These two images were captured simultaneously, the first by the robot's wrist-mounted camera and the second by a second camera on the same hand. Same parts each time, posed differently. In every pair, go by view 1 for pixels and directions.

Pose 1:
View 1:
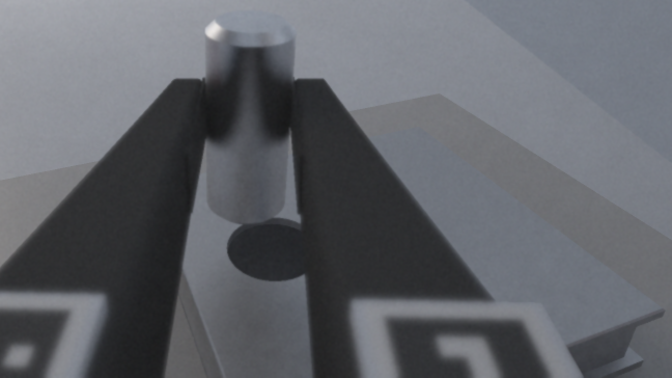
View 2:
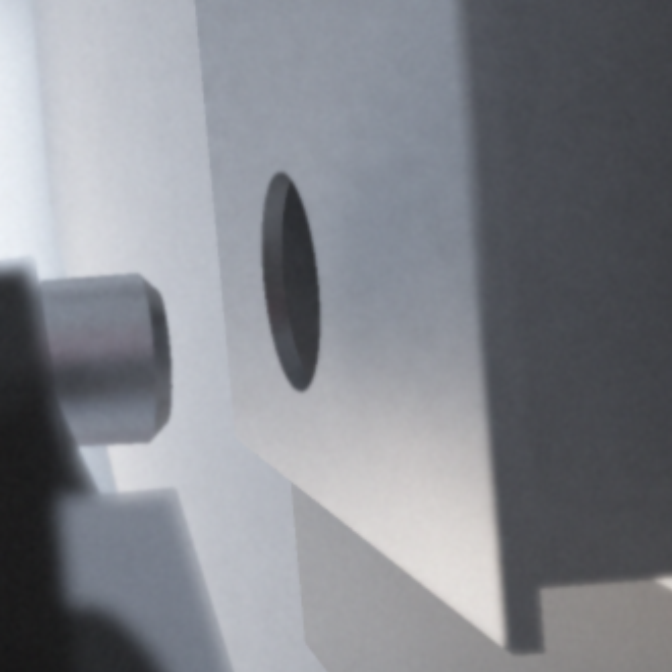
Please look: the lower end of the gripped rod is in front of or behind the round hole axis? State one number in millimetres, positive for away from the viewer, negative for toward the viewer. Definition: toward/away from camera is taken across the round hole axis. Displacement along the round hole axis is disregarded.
-1.0

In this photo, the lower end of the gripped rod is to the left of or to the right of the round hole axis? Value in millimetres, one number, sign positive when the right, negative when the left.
-6.6
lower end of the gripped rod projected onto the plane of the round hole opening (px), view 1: x=246, y=249

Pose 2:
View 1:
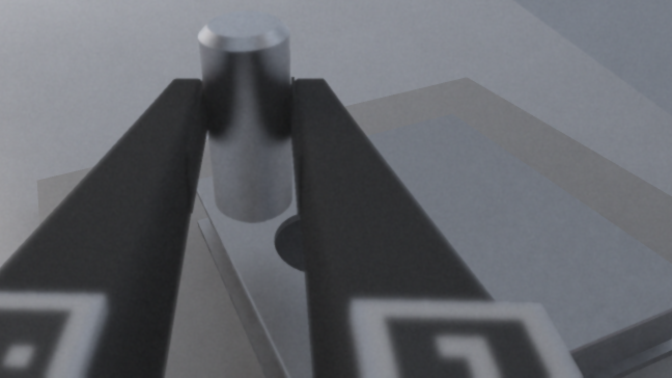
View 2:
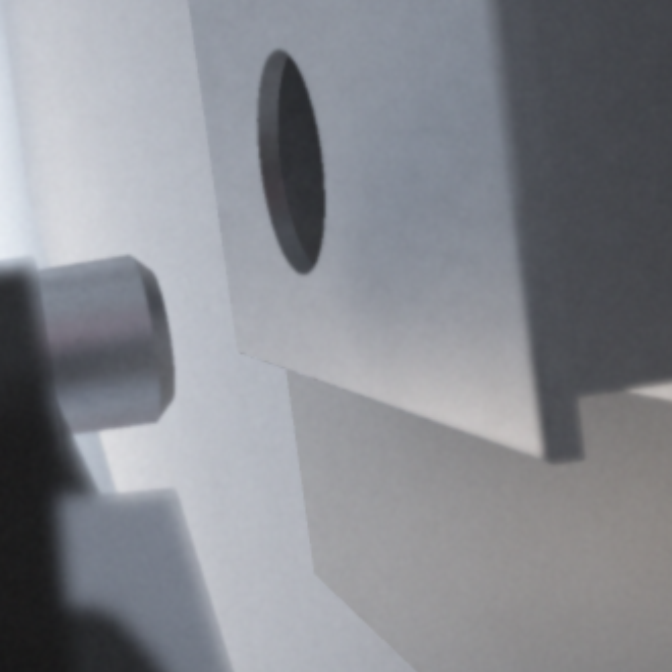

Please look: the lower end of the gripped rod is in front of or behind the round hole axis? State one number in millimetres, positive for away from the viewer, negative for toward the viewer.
-3.2

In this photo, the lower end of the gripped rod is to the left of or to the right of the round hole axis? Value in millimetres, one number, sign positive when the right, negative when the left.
-15.8
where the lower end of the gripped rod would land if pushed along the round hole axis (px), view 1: x=256, y=249

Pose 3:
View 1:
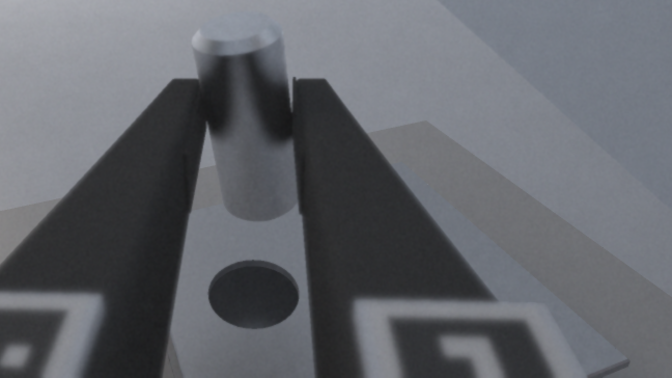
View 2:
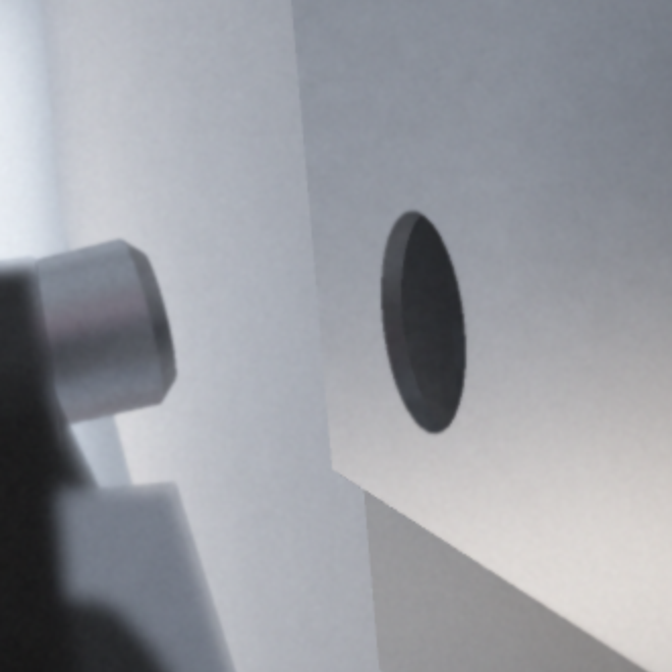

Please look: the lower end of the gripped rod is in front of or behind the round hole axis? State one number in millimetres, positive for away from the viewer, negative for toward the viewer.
+3.2

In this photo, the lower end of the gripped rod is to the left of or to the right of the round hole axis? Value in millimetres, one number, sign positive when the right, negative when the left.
+2.3
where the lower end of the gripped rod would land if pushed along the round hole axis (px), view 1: x=262, y=282
